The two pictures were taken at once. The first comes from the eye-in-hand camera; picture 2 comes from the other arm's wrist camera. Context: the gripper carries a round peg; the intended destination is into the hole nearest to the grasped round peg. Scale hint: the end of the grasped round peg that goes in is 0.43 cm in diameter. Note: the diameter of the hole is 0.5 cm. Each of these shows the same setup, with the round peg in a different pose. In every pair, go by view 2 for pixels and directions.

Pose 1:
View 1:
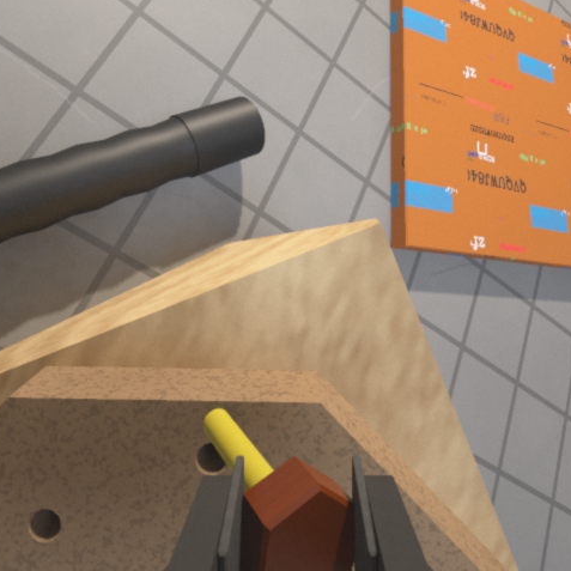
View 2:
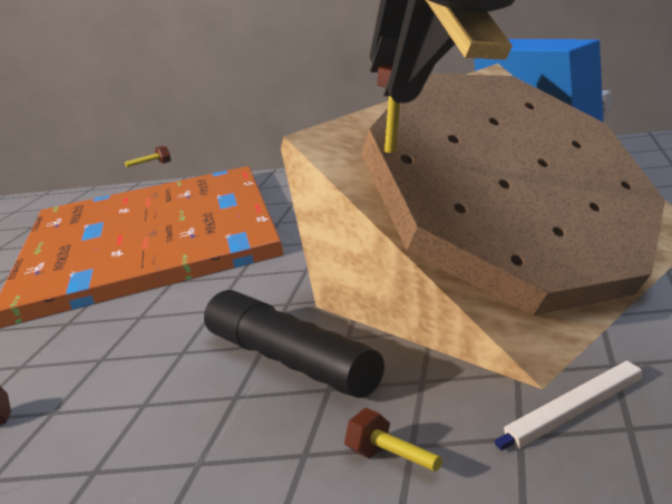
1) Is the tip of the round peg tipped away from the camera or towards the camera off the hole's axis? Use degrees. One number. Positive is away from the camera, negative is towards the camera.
-24
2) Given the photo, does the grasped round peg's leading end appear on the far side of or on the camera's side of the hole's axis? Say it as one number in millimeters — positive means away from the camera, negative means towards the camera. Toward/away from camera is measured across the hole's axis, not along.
-3.4
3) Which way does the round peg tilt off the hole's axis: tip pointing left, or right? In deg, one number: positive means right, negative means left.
+15

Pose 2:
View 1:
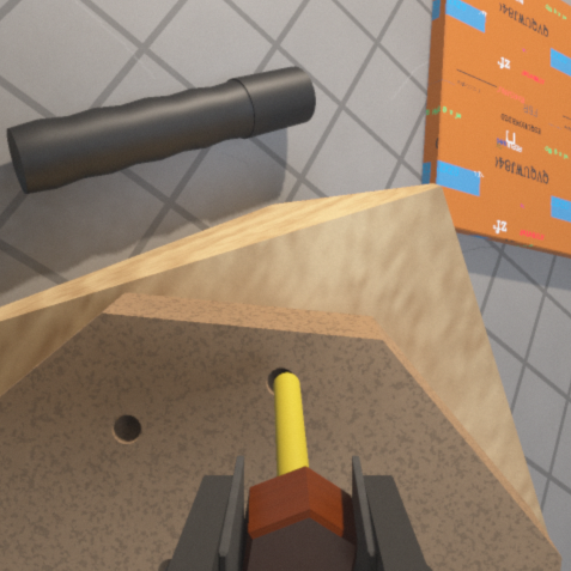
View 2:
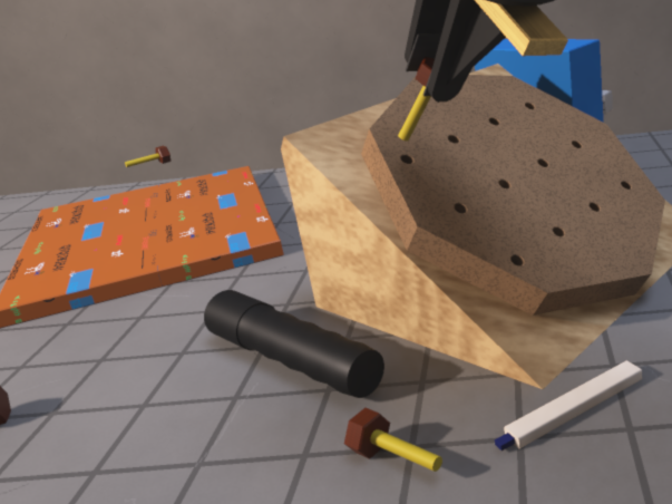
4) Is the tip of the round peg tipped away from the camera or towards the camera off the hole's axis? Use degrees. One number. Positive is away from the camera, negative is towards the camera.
-10
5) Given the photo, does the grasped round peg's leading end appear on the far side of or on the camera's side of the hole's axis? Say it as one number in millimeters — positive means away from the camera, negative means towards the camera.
-1.7
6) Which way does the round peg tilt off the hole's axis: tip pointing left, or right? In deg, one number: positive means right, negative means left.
-6

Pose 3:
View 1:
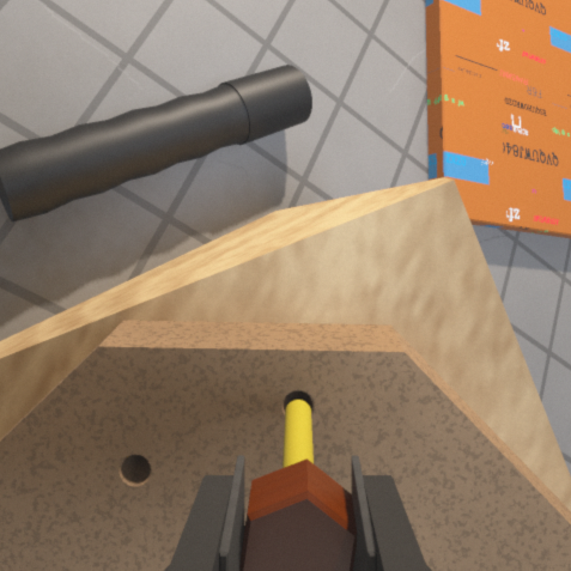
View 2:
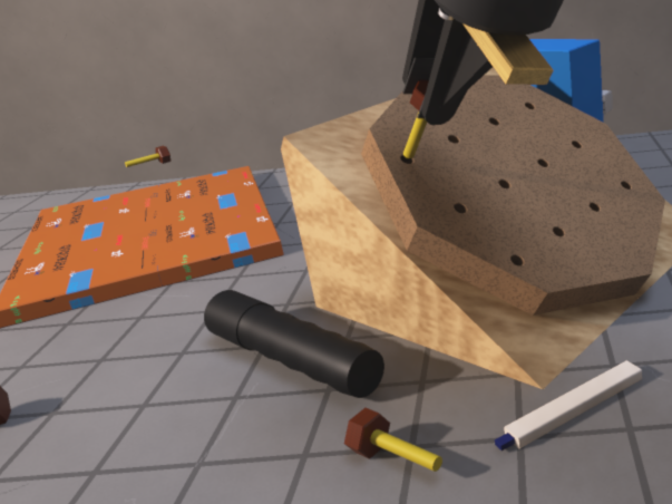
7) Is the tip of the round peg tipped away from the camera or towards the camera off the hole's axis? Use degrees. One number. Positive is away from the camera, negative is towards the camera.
0
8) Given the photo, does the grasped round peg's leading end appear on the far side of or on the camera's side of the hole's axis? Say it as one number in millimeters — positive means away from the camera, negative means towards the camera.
0.0
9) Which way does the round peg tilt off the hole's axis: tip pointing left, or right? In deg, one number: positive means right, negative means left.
0

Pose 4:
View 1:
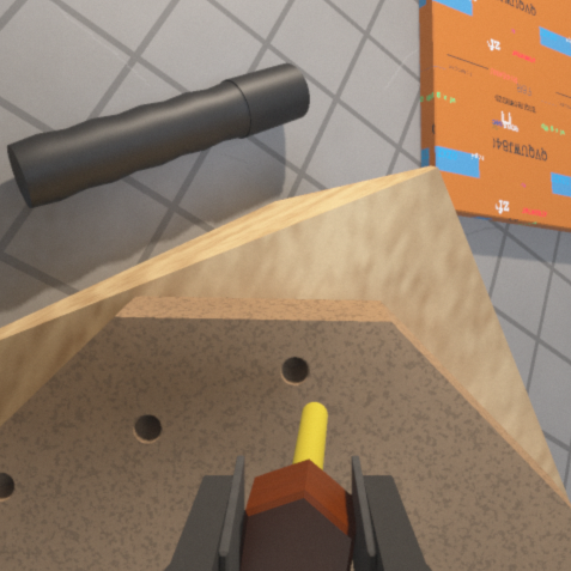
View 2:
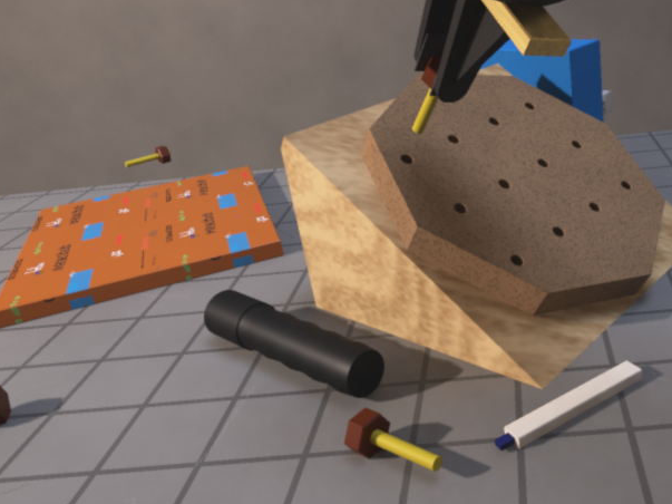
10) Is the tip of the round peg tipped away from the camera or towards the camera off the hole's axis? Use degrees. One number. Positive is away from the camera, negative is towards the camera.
+5
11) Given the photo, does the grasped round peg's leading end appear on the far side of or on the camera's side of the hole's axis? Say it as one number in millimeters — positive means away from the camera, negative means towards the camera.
+4.0
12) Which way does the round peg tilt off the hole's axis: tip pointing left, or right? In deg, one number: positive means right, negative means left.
-3

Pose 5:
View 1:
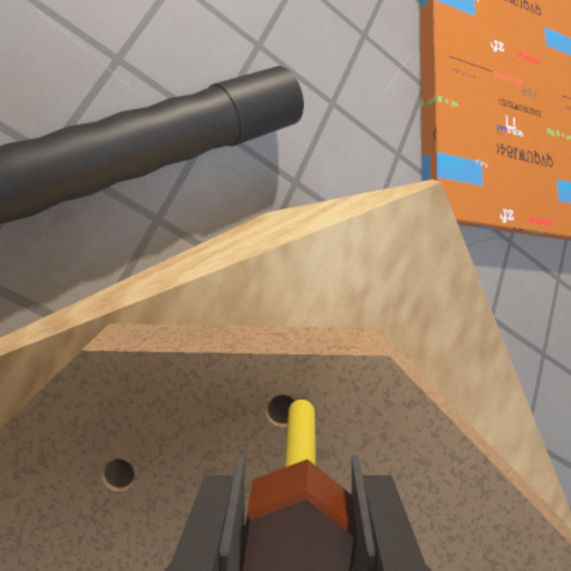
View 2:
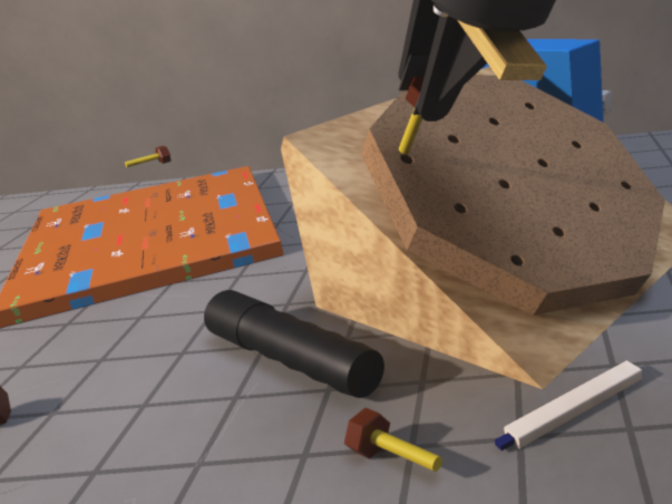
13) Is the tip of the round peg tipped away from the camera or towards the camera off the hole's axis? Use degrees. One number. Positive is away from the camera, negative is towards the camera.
+1
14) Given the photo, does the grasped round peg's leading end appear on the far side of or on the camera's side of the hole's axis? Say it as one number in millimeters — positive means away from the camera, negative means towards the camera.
+2.4
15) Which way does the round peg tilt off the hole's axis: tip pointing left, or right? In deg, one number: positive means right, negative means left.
-1

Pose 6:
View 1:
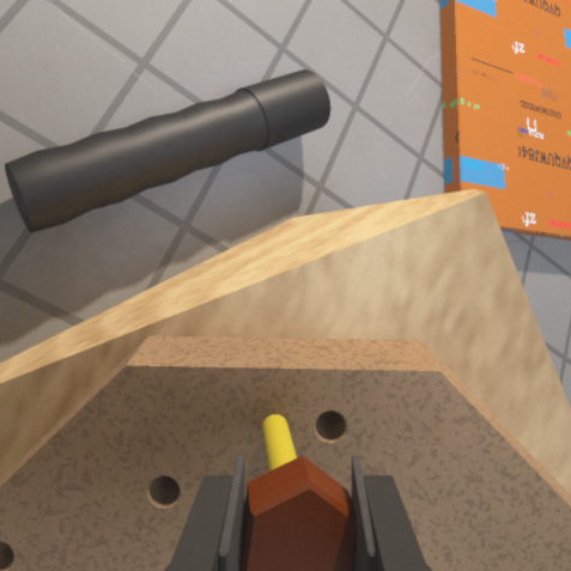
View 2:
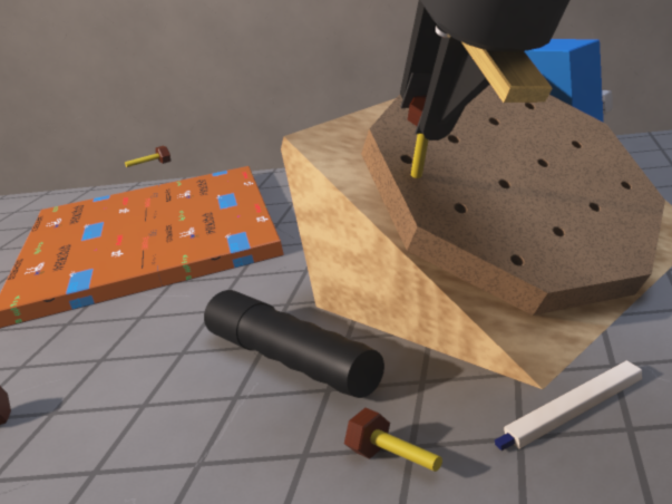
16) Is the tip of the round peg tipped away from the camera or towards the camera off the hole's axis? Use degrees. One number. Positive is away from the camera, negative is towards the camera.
-3
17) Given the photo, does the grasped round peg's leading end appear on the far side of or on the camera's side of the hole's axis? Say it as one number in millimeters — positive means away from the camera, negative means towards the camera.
-7.4
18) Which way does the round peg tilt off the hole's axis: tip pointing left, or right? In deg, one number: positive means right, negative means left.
+9
